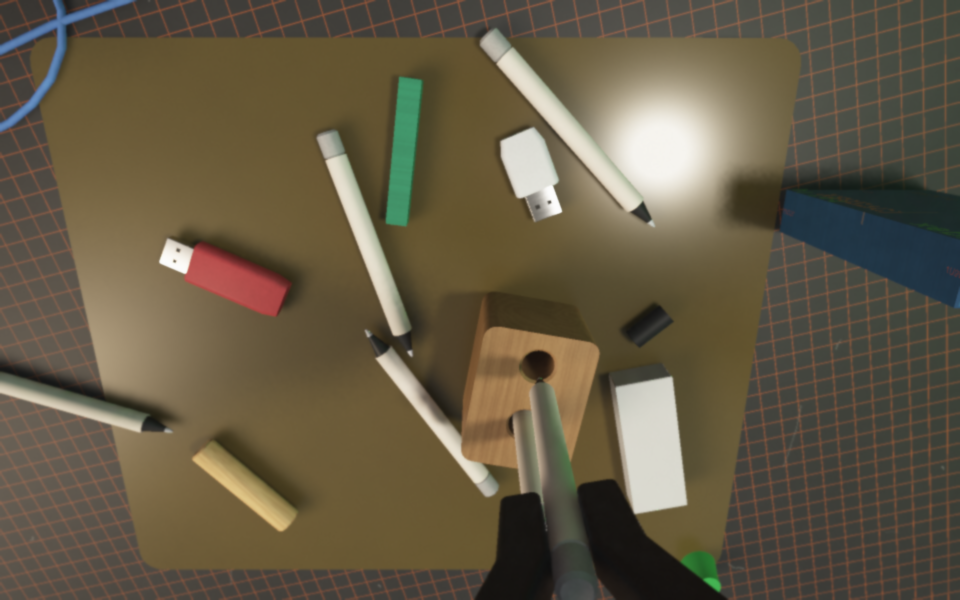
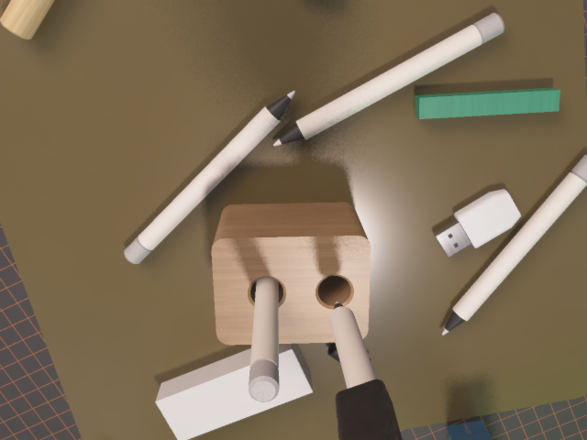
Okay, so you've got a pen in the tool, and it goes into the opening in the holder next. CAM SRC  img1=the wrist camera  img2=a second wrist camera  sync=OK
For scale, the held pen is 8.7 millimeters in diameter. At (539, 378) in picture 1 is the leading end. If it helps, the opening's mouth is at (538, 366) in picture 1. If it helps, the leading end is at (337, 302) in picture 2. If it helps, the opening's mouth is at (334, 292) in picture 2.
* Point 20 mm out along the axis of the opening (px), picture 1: (544, 391)
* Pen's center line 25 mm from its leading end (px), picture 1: (544, 410)
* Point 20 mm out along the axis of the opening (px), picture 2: (340, 316)
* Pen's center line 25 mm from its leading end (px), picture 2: (346, 334)
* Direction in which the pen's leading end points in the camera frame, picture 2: [-0.06, -0.28, 0.96]
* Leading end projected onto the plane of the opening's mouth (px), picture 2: (334, 290)
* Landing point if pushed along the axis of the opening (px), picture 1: (536, 366)
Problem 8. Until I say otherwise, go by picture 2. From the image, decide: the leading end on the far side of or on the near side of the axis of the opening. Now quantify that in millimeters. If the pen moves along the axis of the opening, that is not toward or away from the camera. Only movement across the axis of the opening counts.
Near side, 0.7 mm
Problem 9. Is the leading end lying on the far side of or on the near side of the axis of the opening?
Near side
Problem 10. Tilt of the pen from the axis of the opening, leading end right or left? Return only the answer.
Left
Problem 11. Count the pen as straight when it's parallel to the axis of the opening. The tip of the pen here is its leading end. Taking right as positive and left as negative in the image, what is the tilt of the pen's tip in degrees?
-2°
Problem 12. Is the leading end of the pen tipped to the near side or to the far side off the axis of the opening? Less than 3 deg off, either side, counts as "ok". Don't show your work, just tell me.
ok
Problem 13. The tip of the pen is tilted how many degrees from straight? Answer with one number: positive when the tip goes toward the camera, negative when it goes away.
-2°
